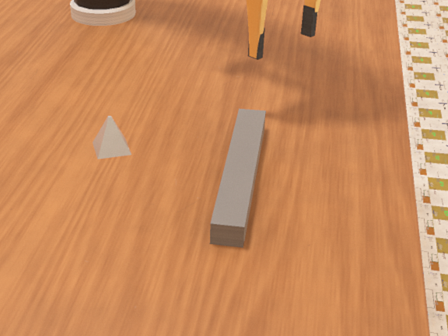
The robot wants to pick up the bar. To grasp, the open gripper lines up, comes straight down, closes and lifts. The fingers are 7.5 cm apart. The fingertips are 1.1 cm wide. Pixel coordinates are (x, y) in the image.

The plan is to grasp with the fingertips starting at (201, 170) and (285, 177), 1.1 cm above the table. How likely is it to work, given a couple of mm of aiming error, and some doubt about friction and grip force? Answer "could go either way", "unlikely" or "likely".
likely
